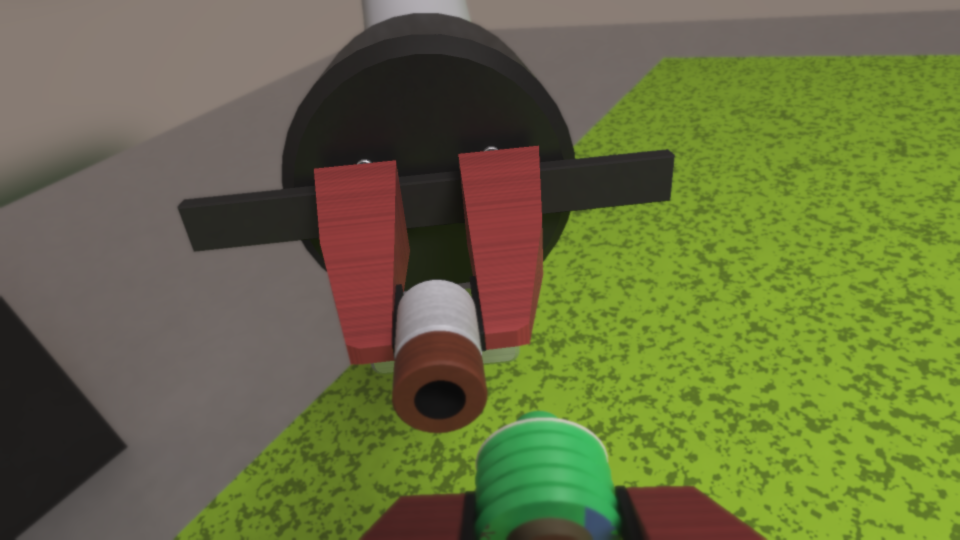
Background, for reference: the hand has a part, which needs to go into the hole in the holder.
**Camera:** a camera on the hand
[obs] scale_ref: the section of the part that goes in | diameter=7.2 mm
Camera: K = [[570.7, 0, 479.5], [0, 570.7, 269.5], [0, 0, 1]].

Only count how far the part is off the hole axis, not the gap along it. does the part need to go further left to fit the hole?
yes

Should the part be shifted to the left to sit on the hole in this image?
Yes

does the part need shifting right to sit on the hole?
no

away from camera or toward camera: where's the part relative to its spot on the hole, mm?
away from camera, 3.9 mm

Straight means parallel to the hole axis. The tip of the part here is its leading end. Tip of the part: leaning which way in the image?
Right

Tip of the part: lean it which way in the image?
Left
